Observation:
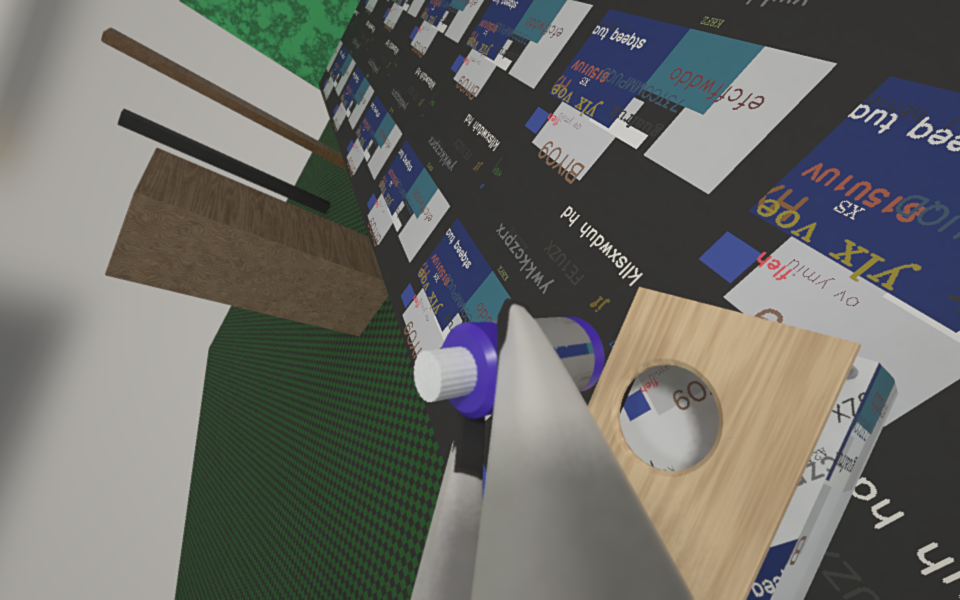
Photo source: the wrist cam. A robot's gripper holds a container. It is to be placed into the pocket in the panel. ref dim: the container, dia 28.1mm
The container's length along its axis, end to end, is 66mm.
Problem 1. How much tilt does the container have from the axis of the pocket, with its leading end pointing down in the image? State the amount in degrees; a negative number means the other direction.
-18
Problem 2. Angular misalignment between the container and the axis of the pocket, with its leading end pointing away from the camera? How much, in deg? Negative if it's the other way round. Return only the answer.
6
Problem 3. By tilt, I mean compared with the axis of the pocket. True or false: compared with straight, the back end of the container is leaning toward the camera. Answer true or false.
true
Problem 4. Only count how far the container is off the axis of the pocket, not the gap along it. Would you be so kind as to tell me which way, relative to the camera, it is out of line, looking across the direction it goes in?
Away from the camera
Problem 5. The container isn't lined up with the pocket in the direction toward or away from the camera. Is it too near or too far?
Too far
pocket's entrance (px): [661, 414]
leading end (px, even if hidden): [574, 353]
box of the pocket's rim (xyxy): [615, 363, 716, 470]
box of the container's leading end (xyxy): [550, 321, 602, 385]
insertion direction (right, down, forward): [0.77, 0.30, 0.56]
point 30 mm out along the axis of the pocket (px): [613, 401]
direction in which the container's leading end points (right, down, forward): [0.77, -0.01, 0.64]
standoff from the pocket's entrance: 0.0260 m
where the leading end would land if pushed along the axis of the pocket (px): [614, 367]
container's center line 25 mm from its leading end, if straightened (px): [529, 336]
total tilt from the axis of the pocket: 18°
